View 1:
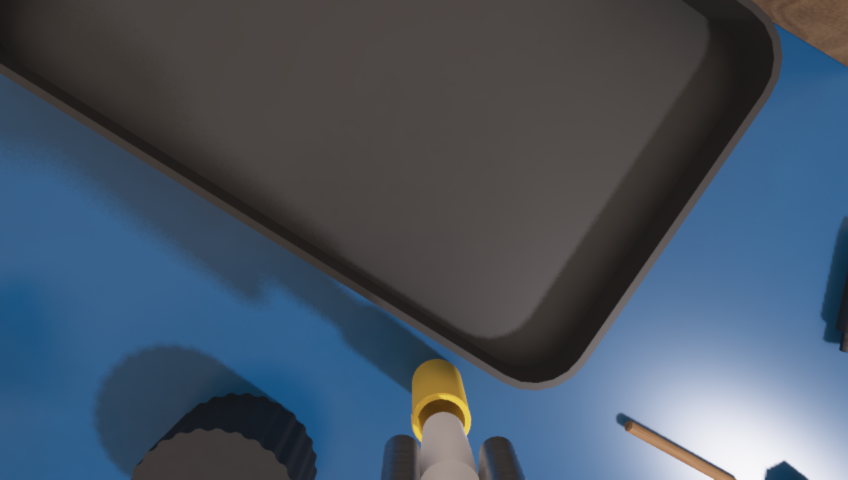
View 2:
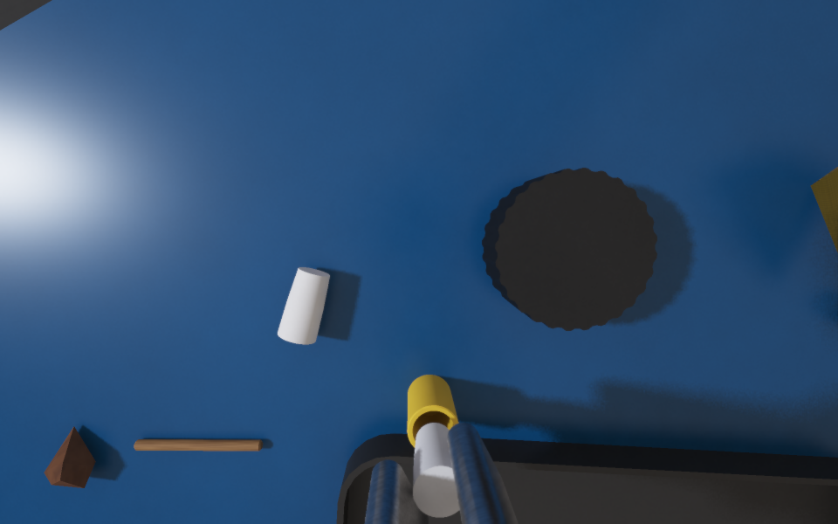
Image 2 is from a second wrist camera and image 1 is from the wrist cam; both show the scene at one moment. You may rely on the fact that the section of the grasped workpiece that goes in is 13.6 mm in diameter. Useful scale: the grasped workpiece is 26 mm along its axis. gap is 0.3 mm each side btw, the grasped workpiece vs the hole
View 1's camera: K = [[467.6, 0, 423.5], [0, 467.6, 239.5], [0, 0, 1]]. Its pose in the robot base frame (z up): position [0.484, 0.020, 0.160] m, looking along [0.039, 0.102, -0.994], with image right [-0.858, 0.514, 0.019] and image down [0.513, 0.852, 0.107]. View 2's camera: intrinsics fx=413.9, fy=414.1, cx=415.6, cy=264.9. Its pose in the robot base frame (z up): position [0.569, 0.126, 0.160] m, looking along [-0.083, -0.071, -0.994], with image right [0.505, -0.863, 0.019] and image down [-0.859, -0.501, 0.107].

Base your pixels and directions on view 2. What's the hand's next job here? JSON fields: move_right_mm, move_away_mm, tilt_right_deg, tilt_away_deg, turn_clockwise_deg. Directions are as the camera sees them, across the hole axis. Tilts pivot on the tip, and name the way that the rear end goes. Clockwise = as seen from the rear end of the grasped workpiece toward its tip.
{"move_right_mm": 0.2, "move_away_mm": -0.1, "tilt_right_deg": 0, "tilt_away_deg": 0, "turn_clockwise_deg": 0}
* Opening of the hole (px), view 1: (441, 422)
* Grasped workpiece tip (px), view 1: (443, 431)
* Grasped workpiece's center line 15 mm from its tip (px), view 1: (446, 462)
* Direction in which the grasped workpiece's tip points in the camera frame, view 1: [-0.02, -0.11, 0.99]
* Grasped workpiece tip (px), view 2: (434, 440)
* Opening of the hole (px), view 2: (433, 431)
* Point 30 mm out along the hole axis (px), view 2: (440, 488)
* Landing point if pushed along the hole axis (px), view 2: (433, 431)
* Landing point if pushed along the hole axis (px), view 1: (442, 422)
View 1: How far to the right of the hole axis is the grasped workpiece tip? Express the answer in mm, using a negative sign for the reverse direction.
0
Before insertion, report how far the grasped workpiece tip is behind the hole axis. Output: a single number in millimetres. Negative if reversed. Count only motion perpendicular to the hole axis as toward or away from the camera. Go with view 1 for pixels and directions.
0
